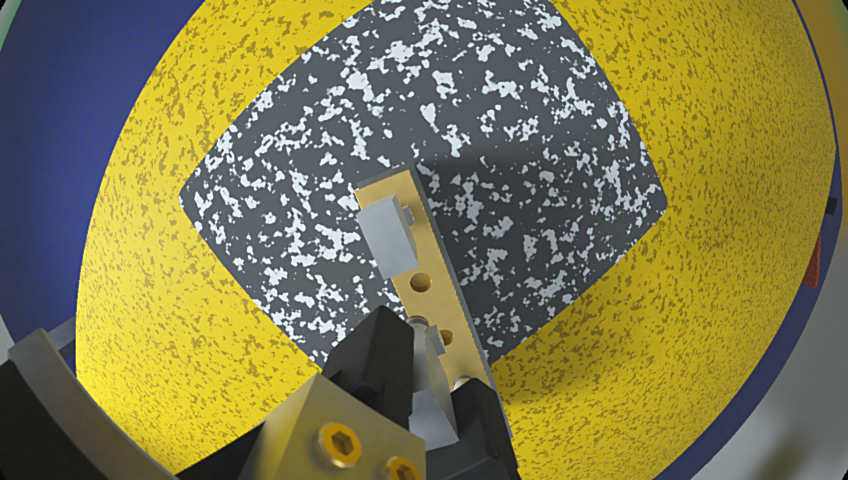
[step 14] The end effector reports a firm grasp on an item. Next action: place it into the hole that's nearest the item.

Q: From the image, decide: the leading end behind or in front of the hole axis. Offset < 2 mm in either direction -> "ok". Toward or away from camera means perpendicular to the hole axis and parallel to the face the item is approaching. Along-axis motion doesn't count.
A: behind
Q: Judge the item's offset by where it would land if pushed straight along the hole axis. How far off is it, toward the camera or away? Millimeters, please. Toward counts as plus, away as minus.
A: -4 mm
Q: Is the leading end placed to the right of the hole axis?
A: no
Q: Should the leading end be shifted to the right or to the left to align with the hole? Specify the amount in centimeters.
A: right, 0.3 cm
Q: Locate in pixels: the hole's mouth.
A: (420,282)
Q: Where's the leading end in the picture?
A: (416,323)
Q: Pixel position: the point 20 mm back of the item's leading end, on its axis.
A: (418,357)
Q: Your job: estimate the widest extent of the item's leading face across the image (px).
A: 18 px
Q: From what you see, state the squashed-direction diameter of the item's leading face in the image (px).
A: 15 px
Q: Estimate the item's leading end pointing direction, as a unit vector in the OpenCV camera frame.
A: [-0.05, -0.23, 0.97]
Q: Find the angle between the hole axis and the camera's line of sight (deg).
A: 22°
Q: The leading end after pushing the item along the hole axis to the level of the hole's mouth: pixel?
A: (414,292)
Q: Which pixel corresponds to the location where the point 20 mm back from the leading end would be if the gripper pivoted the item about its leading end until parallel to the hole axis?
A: (418,357)
